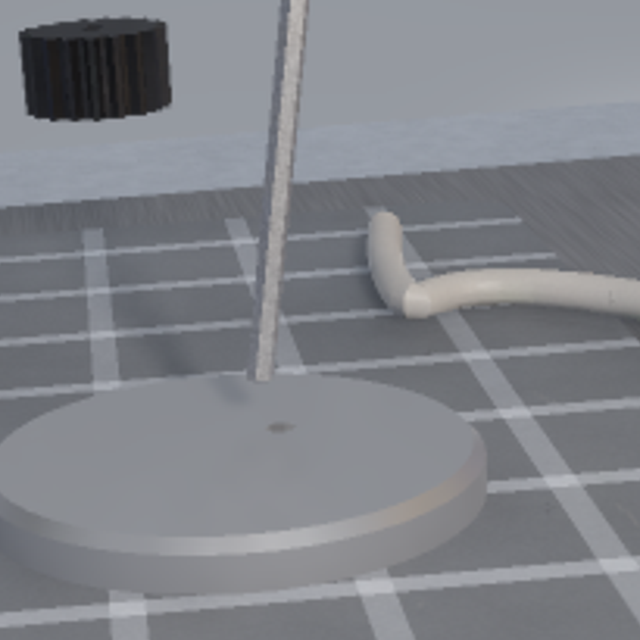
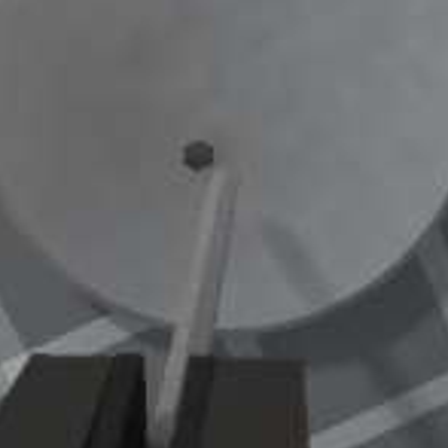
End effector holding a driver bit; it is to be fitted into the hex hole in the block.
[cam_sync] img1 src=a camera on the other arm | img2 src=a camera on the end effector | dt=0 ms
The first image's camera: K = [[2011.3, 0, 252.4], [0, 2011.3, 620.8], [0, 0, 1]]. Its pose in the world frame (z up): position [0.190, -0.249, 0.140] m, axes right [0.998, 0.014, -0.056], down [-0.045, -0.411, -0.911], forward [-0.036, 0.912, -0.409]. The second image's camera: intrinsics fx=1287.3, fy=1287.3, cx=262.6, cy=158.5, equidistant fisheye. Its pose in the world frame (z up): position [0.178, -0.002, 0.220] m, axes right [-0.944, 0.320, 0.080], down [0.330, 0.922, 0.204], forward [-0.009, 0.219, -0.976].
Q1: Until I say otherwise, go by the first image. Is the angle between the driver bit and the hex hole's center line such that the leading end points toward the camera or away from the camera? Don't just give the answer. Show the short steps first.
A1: If it were straight, the driver bit would be seen about 73° from end-on
It's seen about 76° from end-on
Its rear end leans 76 - 73 = 3° away from the camera, so its leading end points toward the camera
Final answer: toward
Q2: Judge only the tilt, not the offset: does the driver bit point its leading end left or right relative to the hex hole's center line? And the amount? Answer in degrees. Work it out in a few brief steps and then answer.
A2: Leading end at [259, 379]
50 mm back along its center line: [292, 30]
If it were straight, that would be at [240, 31]
The difference has a component of 52.5 px right
At about 7.22 px/mm, that's 52.5 / 7.22 = 7.3 mm
Its rear end leans asin(7.3 / 50) = 8° that way, so its leading end points left
Final answer: 8° left
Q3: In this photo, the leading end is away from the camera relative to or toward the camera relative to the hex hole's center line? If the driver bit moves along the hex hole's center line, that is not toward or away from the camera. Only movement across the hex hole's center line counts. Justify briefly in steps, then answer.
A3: Leading end at [259, 379], hex hole at [280, 427]
Gap along the axis ≈ 6.7 mm
Pushed straight in, it lands at [262, 422]
Its miss has a component of 6.1 px away from the camera
Scale that way ≈ 2.16 px/mm
Offset = 6.1 / 2.16 = 2.8 mm
Final answer: away
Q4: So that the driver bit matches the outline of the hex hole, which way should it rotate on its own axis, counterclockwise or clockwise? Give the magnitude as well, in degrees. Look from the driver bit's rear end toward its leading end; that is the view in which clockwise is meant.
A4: 1° clockwise
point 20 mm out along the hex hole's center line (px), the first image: [273, 295]
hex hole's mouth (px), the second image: [198, 156]
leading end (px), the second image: [226, 178]
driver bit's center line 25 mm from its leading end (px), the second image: [212, 246]
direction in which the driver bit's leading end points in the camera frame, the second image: [0.04, -0.30, 0.95]
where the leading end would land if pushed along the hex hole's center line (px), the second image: [223, 167]
